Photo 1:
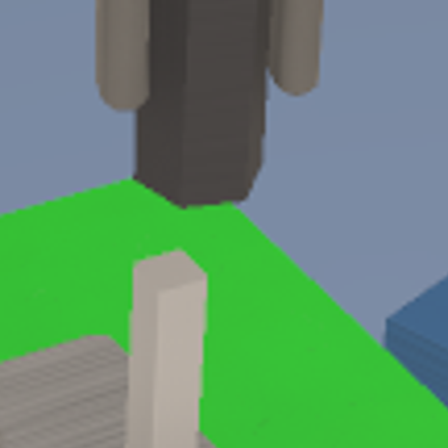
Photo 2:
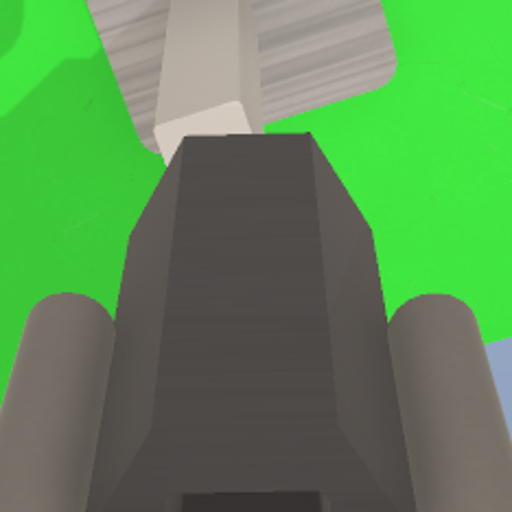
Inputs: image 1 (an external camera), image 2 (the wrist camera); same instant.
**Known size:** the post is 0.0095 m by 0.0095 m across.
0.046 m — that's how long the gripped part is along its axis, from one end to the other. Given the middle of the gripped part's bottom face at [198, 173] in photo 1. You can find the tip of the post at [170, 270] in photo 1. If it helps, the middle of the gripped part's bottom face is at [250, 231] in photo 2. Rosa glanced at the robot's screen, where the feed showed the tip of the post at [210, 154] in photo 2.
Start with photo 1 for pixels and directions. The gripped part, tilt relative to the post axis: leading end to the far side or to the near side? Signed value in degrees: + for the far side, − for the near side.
1
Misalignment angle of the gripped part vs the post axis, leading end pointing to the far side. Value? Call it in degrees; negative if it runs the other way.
1
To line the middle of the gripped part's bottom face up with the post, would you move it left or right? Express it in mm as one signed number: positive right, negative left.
-3.7
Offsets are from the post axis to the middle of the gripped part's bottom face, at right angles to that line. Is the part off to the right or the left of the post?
It's off to the right.
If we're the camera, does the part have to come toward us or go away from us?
toward us
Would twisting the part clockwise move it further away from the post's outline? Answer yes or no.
Yes
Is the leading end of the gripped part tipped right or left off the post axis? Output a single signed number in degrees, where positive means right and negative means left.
1
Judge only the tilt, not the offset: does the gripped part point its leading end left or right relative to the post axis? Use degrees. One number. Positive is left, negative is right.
-1
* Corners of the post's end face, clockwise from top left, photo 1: [132, 263], [180, 248], [209, 277], [160, 292]
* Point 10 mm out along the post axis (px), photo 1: [173, 220]
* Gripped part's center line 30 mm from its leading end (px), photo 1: [205, 16]
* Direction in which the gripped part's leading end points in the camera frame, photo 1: [-0.02, 0.79, 0.61]
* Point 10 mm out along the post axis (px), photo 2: [209, 193]
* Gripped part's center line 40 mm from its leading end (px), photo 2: [249, 498]
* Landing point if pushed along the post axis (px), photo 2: [247, 153]
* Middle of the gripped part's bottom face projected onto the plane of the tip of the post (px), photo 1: [192, 268]
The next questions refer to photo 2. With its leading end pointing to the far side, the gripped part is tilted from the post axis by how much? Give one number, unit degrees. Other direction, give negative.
-1
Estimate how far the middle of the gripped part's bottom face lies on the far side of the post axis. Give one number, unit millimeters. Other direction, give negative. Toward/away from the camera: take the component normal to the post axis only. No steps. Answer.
-0.1
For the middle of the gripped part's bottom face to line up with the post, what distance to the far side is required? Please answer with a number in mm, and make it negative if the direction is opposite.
0.1
